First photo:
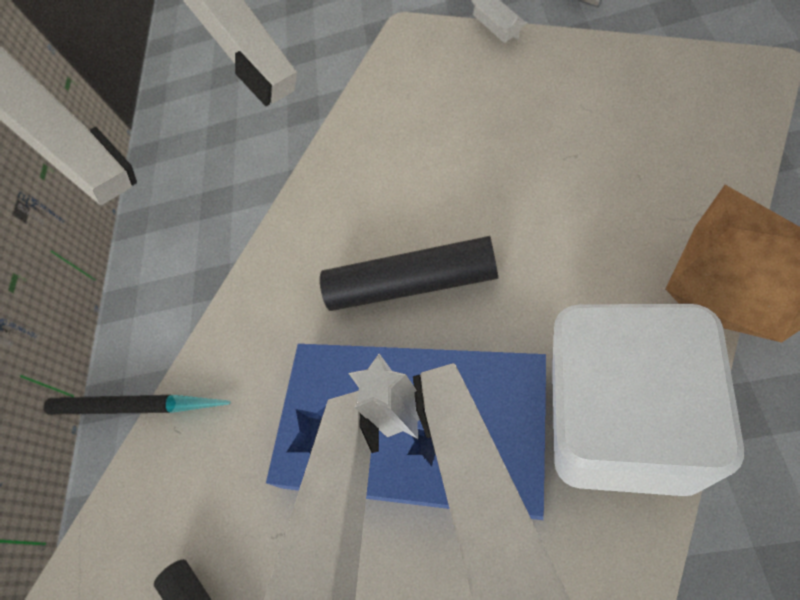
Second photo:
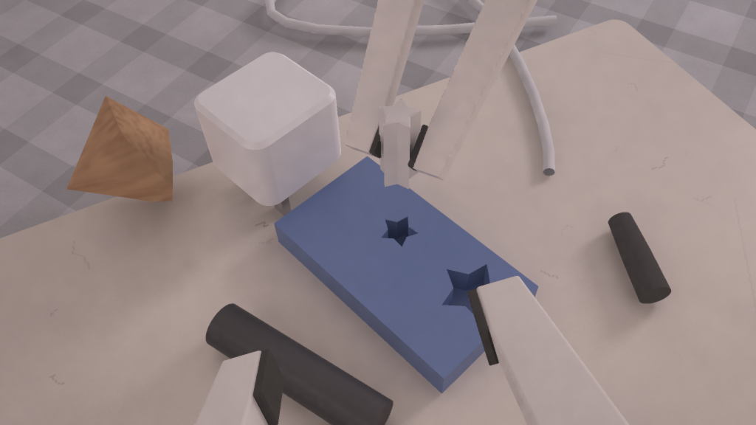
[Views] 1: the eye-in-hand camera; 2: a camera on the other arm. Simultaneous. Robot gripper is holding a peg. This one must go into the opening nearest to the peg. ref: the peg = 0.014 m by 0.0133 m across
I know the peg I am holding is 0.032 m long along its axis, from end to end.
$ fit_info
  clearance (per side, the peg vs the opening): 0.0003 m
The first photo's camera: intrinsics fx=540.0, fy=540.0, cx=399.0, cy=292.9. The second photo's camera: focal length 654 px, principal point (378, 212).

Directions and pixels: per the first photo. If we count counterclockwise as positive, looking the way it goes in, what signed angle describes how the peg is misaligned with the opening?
20°
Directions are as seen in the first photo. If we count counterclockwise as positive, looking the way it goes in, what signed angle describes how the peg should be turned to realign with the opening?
-20°
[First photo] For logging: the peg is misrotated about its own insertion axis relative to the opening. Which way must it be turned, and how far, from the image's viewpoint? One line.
clockwise 20 degrees
